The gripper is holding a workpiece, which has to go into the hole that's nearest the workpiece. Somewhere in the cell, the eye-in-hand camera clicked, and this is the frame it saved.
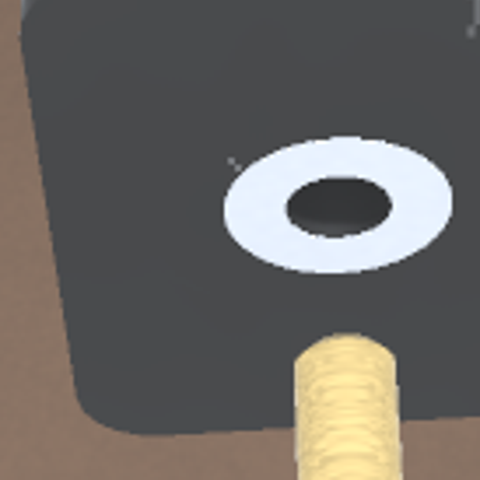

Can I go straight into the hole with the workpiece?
Yes. It's lined up and straight, so push it straight in.
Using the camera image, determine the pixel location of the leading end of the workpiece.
(344, 353)
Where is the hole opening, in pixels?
(338, 207)
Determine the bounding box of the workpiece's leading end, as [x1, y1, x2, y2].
[309, 333, 379, 372]
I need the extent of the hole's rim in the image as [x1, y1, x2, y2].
[285, 175, 391, 237]
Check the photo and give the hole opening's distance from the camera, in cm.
12.9 cm
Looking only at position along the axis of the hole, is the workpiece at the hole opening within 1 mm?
no
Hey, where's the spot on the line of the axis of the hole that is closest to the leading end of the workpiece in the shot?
(345, 353)
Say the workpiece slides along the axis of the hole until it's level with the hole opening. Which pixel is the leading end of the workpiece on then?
(337, 206)
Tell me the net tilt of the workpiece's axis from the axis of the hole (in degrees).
0
